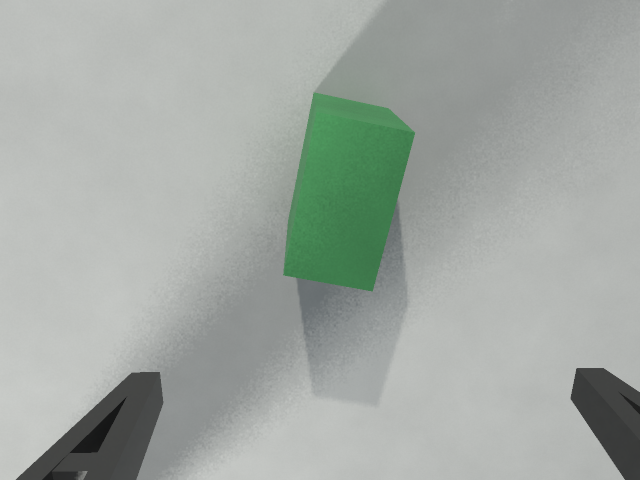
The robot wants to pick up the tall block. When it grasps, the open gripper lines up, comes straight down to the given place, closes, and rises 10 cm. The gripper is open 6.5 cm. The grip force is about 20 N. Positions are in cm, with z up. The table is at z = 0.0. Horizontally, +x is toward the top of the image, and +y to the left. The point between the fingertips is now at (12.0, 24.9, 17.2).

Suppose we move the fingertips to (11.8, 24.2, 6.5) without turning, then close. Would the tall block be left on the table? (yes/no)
yes
